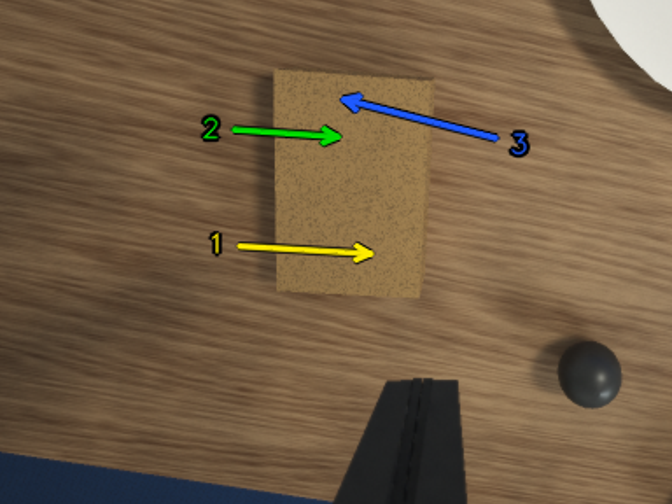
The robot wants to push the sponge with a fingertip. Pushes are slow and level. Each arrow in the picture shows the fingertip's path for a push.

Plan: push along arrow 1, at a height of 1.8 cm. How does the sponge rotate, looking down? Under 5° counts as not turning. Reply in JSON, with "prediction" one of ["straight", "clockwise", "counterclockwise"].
{"prediction": "counterclockwise"}

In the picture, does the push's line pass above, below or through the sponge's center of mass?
Below it

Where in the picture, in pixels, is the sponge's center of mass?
(357, 182)

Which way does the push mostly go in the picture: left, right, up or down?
right

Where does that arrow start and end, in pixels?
From (239, 246) to (370, 253)
